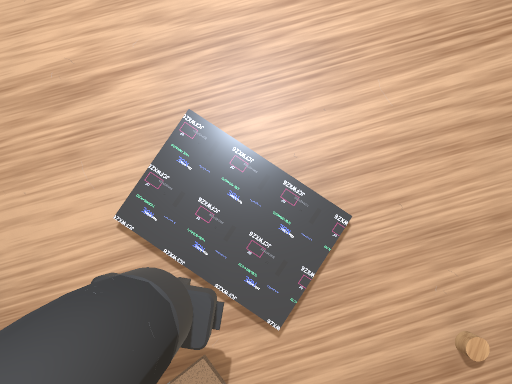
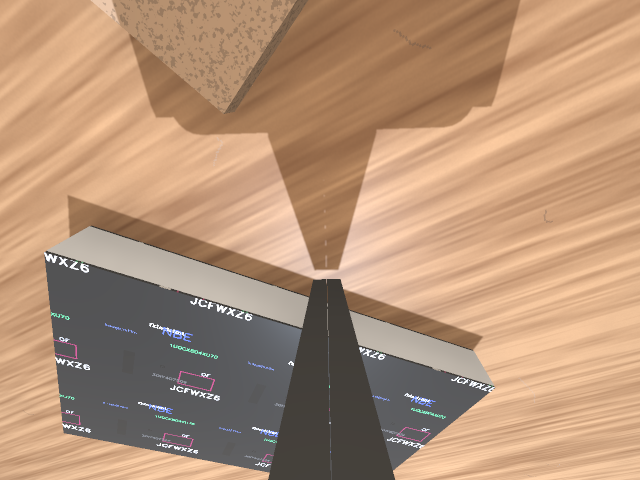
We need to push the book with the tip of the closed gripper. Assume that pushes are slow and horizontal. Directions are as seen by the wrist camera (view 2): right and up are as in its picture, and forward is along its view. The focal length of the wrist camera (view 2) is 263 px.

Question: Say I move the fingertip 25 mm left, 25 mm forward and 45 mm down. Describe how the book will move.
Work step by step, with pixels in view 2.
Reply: The push goes from (327, 291) to (278, 367).
In view 2, it goes mostly down.
The center of mass is at (264, 392). Projected to the push's height, it's at (263, 397).
The push's line passes through the center of mass.
Pushing down, through the center of mass, slides it with almost no turn.
Answer: It slides along with almost no turn.
